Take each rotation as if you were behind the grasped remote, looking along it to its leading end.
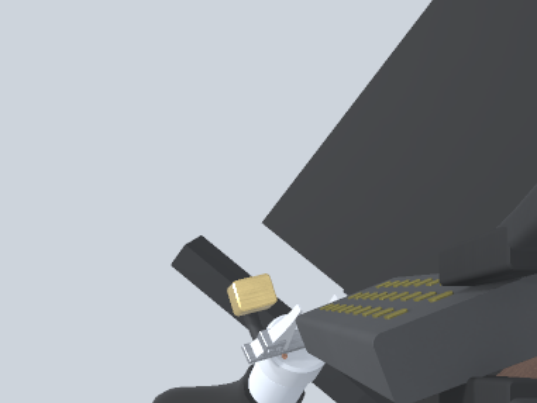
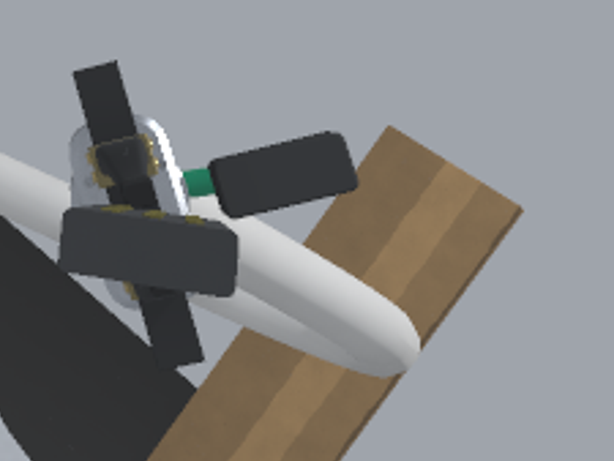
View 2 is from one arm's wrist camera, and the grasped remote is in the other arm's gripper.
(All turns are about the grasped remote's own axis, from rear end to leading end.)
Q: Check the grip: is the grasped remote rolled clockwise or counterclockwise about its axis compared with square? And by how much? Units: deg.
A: 21.5° counterclockwise
